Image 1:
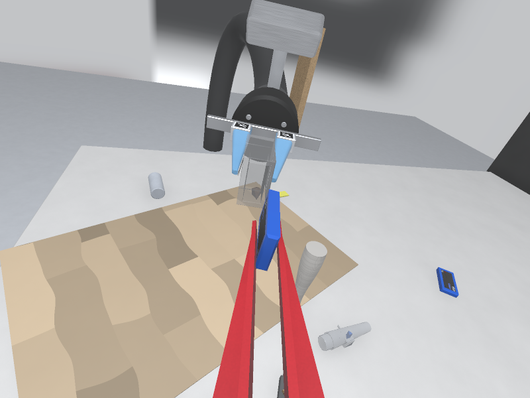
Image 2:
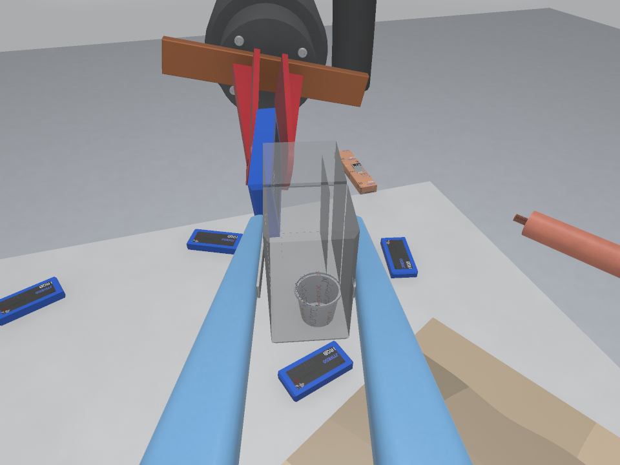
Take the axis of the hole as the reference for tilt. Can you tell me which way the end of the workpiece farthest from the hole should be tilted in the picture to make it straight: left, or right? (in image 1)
Right

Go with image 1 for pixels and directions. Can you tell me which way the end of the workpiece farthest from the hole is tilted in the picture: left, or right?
Left

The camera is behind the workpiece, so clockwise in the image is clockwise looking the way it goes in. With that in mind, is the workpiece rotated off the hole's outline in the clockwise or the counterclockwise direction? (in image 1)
It's rotated off in the clockwise direction.

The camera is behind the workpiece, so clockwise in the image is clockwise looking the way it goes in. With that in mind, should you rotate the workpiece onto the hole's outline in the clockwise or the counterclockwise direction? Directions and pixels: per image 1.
Rotate it in the counterclockwise direction.

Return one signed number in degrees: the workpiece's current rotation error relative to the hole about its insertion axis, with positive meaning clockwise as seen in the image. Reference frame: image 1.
5

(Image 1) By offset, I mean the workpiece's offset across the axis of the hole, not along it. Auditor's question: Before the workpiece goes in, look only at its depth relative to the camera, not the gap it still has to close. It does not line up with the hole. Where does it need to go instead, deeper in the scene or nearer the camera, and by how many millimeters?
Nearer the camera, 12.4 mm

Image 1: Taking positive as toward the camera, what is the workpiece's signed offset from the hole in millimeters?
-12.4 mm

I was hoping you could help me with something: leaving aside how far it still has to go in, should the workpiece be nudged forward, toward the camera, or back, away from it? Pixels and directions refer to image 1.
forward

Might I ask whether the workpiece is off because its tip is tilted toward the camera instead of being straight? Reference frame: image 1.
No

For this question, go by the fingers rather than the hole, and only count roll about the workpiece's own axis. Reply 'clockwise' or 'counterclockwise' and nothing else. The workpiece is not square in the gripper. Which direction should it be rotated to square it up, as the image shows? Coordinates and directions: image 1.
counterclockwise

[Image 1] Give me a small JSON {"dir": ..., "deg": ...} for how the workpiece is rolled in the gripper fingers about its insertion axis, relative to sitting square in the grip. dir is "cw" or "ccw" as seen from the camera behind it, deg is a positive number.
{"dir": "cw", "deg": 17}

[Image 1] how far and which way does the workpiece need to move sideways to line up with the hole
9.3 mm left

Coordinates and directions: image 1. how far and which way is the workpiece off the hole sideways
9.3 mm right

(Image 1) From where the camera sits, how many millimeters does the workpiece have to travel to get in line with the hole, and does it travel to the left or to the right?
9.3 mm, to the left
